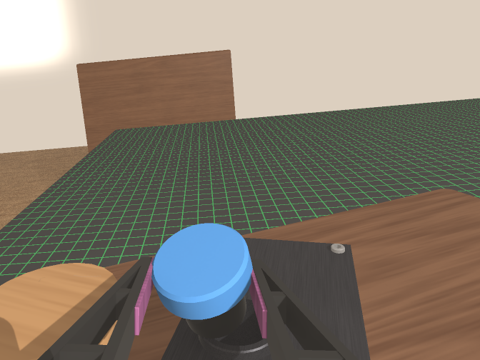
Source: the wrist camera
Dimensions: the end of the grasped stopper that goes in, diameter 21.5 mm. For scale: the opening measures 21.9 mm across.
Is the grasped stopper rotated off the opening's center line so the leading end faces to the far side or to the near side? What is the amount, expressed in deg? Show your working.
If it were straight, the grasped stopper would be seen about 54° from end-on
It's seen about 39° from end-on
Its tail end leans 54 - 39 = 15° to the near side, so its leading end points to the far side
Final answer: far side, 15 deg
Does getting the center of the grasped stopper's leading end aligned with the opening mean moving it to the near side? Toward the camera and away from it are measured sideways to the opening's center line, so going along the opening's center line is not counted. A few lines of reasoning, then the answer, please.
Leading end at [215, 308], opening at [238, 319]
Gap along the axis ≈ 3.3 mm
Pushed straight in, it lands at [216, 317]
Its miss has a component of 3.6 px to the far side
Scale that way ≈ 2.13 px/mm
Offset = 3.6 / 2.13 = 1.7 mm
Final answer: yes
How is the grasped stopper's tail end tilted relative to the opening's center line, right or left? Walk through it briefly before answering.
Leading end at [215, 308]
20 mm back along its center line: [201, 264]
If it were straight, that would be at [210, 251]
The difference has a component of 10.0 px left
At about 3.22 px/mm, that's 10.0 / 3.22 = 3.1 mm
Its tail end leans asin(3.1 / 20) = 9° that way, so its leading end points right
Final answer: left
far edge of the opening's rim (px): [235, 298]
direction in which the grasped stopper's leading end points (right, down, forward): [0.25, 0.88, 0.41]
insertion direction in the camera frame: [0.09, 0.98, 0.16]
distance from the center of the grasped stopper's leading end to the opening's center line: 7.2 mm
